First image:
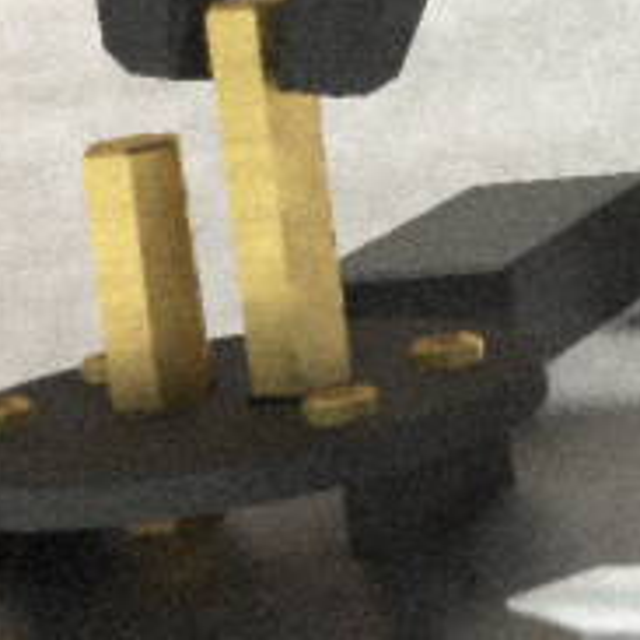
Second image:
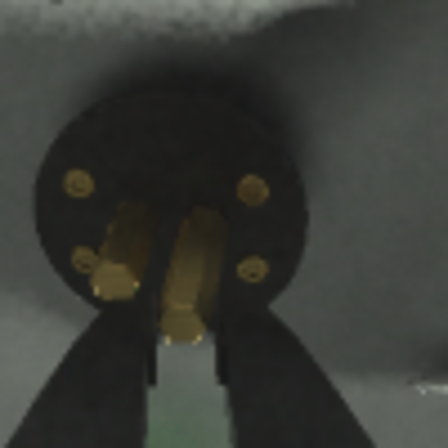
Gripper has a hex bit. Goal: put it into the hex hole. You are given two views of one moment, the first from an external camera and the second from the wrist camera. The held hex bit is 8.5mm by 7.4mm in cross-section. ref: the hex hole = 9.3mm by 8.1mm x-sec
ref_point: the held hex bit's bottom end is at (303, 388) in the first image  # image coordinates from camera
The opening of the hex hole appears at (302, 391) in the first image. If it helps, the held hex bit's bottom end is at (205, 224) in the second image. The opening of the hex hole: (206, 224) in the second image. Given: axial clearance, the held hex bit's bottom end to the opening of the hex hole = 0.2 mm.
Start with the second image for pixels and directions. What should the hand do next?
It's lined up and straight, so push it straight in.
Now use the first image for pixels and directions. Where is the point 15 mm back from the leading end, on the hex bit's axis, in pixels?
(279, 193)
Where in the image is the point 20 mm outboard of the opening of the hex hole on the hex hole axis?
(270, 130)
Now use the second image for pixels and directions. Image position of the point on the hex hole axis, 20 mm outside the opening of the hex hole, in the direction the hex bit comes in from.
(190, 288)
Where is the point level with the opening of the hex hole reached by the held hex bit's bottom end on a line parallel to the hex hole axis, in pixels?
(206, 223)
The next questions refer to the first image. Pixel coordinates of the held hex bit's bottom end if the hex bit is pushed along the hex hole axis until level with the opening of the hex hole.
(304, 390)
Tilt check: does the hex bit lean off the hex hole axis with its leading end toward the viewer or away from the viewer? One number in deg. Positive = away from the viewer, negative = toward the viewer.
0
